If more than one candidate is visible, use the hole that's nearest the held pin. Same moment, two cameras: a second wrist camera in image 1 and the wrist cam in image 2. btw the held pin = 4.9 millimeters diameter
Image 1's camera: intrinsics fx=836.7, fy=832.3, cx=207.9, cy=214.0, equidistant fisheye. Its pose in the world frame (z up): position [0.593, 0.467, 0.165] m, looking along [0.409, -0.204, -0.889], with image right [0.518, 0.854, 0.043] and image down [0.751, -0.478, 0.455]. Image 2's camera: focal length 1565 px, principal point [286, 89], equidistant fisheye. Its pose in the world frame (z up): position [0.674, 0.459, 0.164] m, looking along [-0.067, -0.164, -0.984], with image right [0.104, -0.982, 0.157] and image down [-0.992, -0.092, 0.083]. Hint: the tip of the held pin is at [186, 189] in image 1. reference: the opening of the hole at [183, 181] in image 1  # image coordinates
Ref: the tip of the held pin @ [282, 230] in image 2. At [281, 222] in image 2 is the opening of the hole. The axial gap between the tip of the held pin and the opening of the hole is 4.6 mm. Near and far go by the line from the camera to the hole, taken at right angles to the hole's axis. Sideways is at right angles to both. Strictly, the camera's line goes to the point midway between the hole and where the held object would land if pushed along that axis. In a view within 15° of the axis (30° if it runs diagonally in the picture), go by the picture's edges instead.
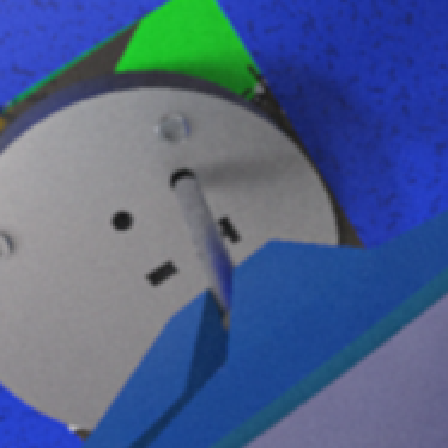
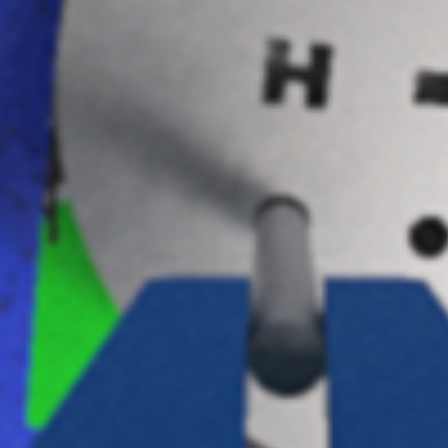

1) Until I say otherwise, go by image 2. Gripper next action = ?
It's lined up and straight, so guide it straight in.

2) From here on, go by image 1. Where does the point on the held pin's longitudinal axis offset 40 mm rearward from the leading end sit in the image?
[227, 288]

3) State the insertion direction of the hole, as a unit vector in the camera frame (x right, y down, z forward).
[-0.18, -0.38, 0.91]

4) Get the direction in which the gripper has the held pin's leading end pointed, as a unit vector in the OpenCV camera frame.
[-0.17, -0.38, 0.91]

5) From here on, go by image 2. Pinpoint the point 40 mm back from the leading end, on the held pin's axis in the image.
[286, 325]

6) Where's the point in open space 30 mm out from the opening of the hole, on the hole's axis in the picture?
[281, 283]

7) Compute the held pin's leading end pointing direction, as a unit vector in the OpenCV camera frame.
[-0.01, -0.07, 1.00]

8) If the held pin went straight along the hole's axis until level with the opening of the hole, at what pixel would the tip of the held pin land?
[282, 222]

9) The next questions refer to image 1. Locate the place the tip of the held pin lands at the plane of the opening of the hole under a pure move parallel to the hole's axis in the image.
[183, 181]
